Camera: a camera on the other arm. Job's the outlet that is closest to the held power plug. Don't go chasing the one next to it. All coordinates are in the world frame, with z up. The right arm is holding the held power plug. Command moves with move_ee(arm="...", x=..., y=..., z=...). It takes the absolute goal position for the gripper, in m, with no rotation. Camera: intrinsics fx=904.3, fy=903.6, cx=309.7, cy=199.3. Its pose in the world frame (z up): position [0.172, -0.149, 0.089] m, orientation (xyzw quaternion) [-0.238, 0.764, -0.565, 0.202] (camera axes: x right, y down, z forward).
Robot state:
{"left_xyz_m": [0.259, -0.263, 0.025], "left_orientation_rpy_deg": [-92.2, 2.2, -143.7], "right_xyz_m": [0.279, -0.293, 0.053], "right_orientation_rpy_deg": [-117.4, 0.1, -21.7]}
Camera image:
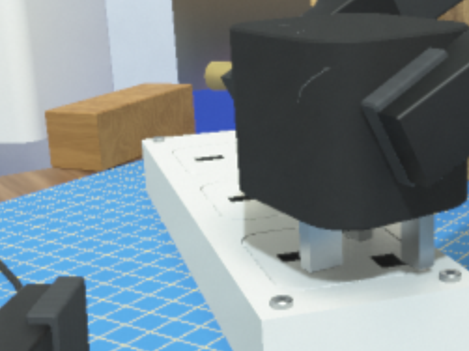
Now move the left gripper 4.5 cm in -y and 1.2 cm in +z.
move_ee(arm="left", x=0.259, y=-0.308, z=0.037)
